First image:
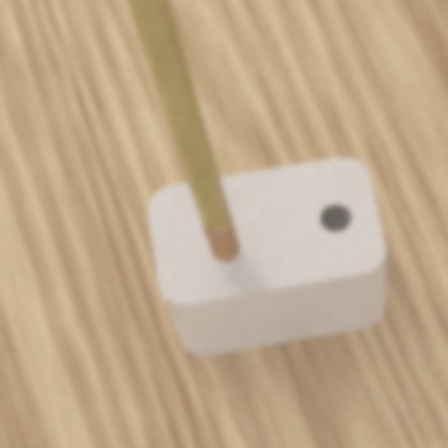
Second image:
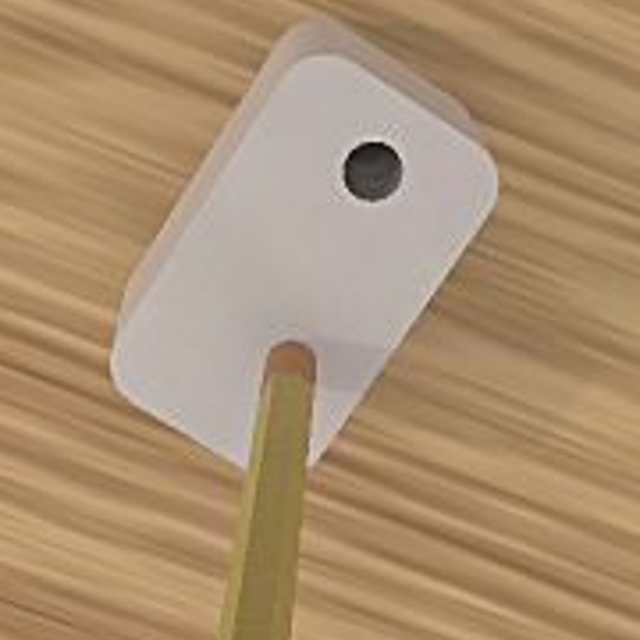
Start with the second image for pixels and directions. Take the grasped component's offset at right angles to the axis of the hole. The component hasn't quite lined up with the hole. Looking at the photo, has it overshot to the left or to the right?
It has overshot to the left.

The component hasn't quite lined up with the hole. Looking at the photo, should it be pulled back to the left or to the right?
It should be pulled back to the right.

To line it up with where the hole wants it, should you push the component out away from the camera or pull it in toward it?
Pull in

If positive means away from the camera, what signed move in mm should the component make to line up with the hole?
-24.3 mm

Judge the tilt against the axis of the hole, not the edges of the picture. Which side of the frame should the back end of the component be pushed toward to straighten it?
Right

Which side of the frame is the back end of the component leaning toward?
Left
